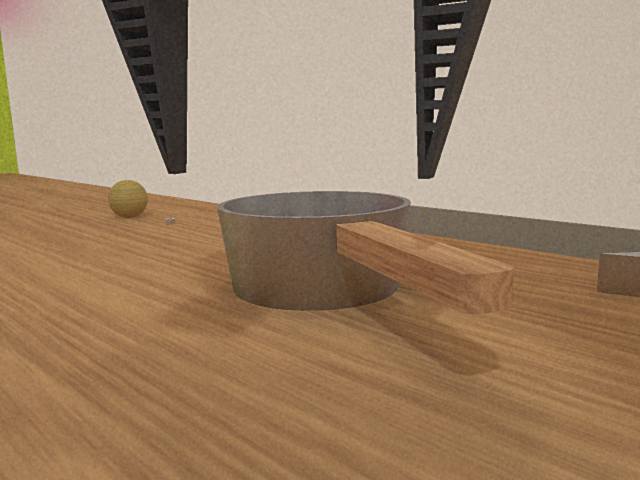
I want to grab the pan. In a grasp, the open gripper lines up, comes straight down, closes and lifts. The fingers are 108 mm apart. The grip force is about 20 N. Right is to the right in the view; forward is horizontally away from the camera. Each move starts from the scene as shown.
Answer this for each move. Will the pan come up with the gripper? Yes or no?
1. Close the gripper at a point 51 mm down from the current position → No
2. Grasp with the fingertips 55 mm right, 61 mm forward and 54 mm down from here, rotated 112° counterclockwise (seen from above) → No
